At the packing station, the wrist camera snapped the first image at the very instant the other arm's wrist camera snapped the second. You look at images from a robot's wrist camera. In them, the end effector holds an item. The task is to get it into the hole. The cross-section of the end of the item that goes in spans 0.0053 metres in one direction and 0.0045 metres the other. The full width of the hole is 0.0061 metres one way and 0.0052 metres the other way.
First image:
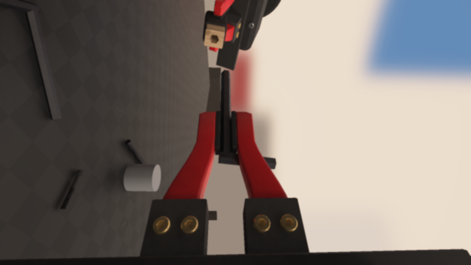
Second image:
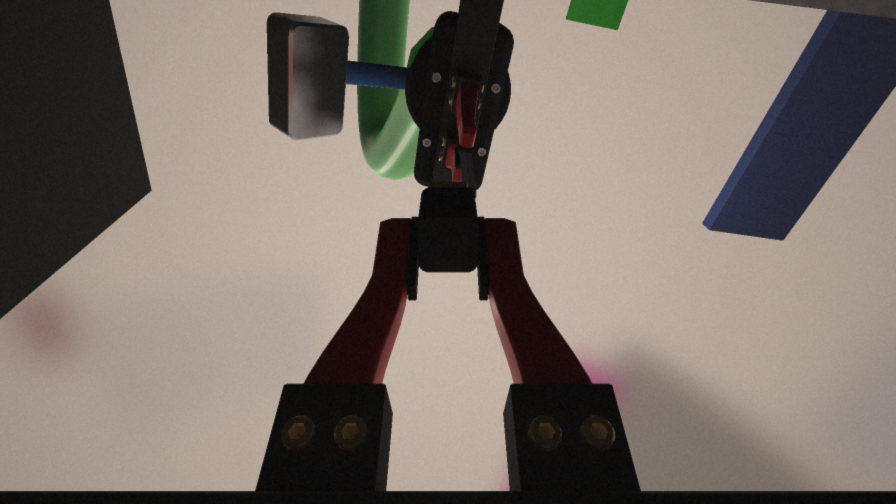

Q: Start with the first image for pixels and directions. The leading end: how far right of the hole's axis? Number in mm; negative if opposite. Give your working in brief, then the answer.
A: Leading end at (225, 73), hole at (214, 39)
Gap along the axis ≈ 23.3 mm
Pushed straight in, it lands at (225, 52)
Its miss has a component of 11.9 px right
Scale that way ≈ 1.6 px/mm
Offset = 11.9 / 1.6 = 7.4 mm
=> +7.4
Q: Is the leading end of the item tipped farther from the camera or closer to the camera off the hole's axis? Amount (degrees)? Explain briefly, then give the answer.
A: If it were straight, the item would be seen about 34° from end-on
It's seen about 34° from end-on
Its back end leans 34 - 34 = 0°
=> 0 deg
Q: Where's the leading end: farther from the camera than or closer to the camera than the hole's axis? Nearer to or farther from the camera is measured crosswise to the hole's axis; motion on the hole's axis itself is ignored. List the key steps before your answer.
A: The first image: leading end at (225, 73), hole at (214, 39)
The second image: leading end at (469, 194), hole at (448, 201)
Let g be the gap along the axis, d the offset away from the first image's camera, and s the offset to the right in the first image
s ≈ 7.4 mm
In the first image it looks 17.2 mm out along the axis: 0.44 g + 0.89 d - 0.05 s = 17.2
In the second image it looks 7.1 mm across the axis (right is positive): 0.99 d - 0.12 s = 7.1
Solving: g = 23.6 mm, d = 8.1 mm
=> farther
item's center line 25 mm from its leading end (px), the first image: (225, 102)
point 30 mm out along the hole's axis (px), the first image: (212, 66)
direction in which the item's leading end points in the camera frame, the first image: [-0.03, -0.75, 0.66]
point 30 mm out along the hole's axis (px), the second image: (448, 162)
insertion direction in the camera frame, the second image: [0.00, 0.53, -0.85]
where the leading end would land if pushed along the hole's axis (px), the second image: (473, 228)
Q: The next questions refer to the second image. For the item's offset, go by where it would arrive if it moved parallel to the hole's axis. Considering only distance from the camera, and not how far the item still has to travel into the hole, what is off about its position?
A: It is too far from the camera
